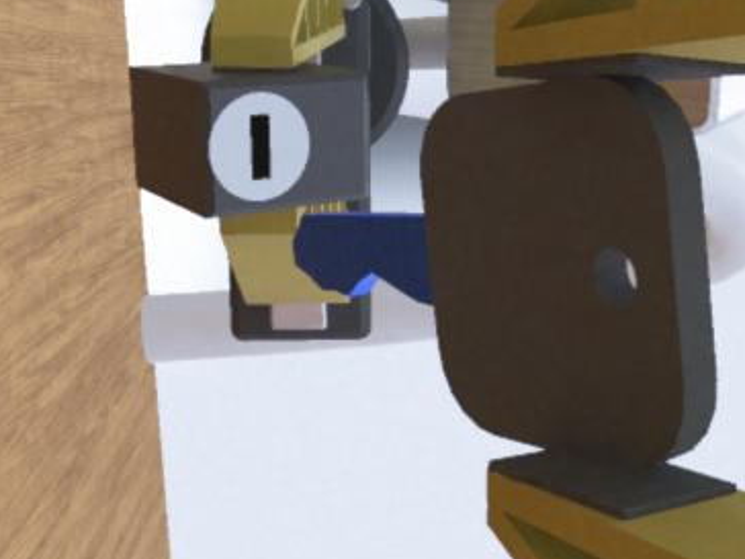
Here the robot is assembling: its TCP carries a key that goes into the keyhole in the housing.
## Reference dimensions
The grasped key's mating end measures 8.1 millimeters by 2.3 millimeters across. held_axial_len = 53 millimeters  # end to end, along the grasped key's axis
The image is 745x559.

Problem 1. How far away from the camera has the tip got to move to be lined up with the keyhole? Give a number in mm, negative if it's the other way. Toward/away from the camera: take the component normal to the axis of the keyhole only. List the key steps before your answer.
Tip at (303, 251), keyhole at (260, 147)
Gap along the axis ≈ 28.9 mm
Pushed straight in, it lands at (195, 203)
Its miss has a component of 40.5 px nearer to the camera
Scale that way ≈ 7.24 px/mm
Offset = 40.5 / 7.24 = 5.6 mm
Answer: 5.6
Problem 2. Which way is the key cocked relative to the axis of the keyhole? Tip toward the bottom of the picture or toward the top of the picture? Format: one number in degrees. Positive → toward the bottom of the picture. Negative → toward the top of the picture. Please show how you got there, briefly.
Tip at (303, 251)
50 mm back along its center line: (658, 275)
If it were straight, that would be at (646, 407)
The difference has a component of 127.4 px toward the top of the picture
At about 14.81 px/mm, that's 127.4 / 14.81 = 8.6 mm
Its tail end leans asin(8.6 / 50) = 10° that way, so its tip points toward the bottom of the picture
Answer: 10
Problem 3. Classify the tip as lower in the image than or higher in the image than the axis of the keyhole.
Lower
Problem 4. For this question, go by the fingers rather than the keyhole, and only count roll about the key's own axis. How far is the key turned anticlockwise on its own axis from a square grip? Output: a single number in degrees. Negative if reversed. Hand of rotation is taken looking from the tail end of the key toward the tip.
7
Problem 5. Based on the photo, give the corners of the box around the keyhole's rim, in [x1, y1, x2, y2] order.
[249, 113, 271, 180]
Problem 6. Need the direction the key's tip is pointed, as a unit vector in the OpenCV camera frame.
[-0.59, -0.02, 0.81]
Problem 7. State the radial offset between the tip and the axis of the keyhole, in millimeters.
11.1 mm
